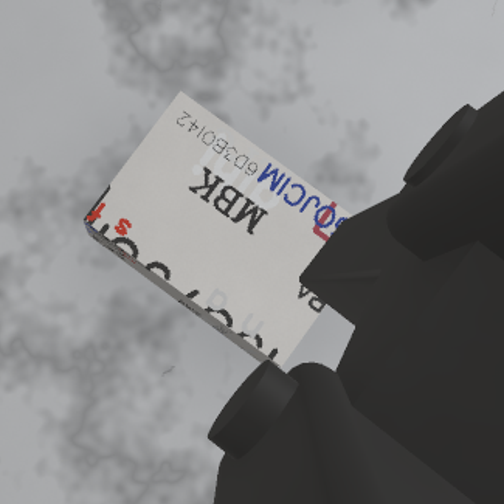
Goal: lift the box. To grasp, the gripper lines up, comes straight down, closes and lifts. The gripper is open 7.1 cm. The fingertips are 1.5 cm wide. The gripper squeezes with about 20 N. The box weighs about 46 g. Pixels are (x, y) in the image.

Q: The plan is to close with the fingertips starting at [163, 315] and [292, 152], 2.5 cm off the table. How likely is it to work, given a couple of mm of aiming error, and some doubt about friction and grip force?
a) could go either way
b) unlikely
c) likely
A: c
